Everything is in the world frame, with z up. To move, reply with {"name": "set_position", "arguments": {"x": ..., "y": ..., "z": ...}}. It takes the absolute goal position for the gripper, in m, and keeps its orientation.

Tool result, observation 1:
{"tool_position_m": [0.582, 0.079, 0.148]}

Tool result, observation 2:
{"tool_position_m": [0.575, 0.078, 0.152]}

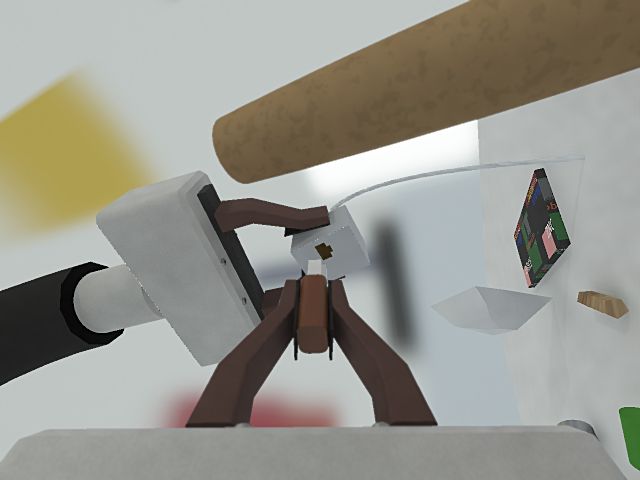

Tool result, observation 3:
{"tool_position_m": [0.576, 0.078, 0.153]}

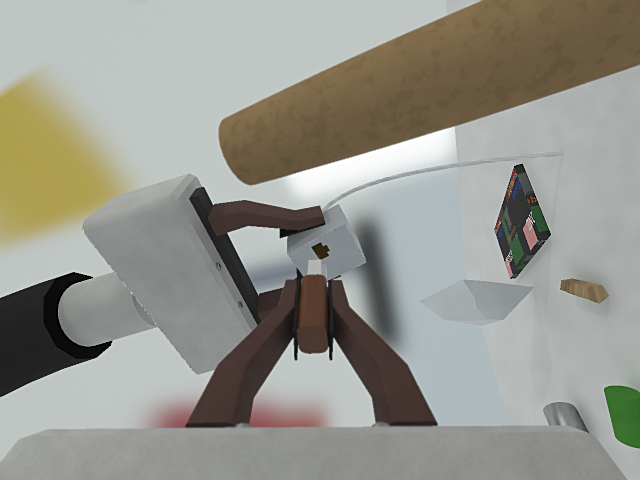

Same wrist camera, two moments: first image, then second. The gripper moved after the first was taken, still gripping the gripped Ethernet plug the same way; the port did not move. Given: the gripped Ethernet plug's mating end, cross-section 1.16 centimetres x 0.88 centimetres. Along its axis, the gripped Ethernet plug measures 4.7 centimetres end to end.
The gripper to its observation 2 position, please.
{"name": "set_position", "arguments": {"x": 0.575, "y": 0.078, "z": 0.152}}
